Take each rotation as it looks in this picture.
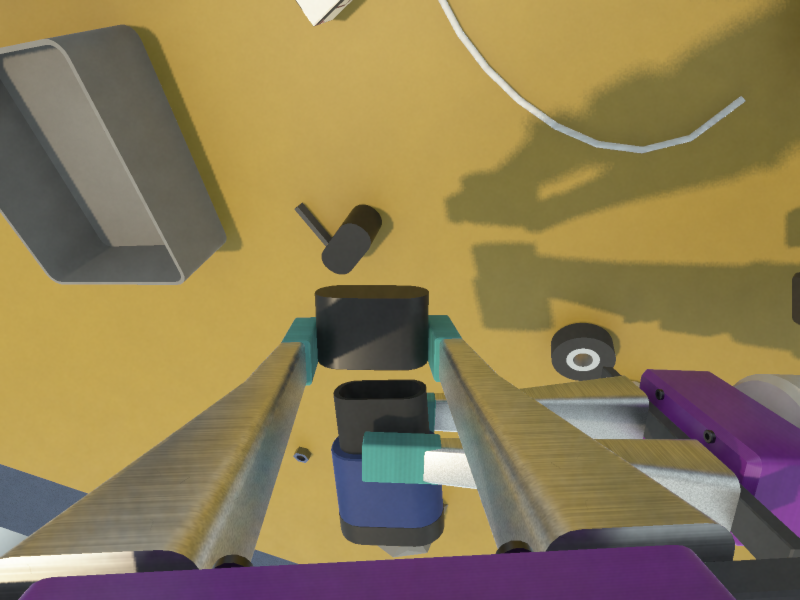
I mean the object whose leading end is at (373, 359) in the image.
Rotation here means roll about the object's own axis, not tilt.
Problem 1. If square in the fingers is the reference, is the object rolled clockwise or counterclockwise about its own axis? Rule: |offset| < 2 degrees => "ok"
clockwise
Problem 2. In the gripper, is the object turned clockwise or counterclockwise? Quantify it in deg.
clockwise, 6 degrees
